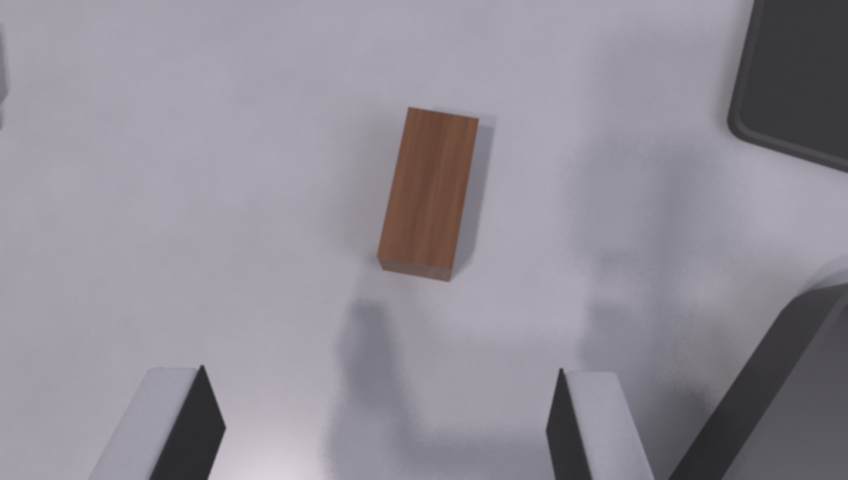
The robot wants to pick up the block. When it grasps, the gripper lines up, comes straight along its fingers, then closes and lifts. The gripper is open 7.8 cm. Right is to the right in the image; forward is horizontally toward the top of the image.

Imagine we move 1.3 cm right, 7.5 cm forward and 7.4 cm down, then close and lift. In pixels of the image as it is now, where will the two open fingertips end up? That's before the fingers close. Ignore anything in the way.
(337, 195) and (531, 196)

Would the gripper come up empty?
No

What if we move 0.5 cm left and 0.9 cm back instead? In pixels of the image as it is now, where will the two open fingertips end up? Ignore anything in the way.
(189, 436) and (531, 439)

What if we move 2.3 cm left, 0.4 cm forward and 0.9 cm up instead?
(97, 378) and (455, 382)

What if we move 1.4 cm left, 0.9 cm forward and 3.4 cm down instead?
(215, 360) and (476, 362)

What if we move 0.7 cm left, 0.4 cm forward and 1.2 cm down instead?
(206, 380) and (510, 383)

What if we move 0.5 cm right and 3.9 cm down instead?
(281, 391) and (538, 394)

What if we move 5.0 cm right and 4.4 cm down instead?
(429, 391) and (680, 393)
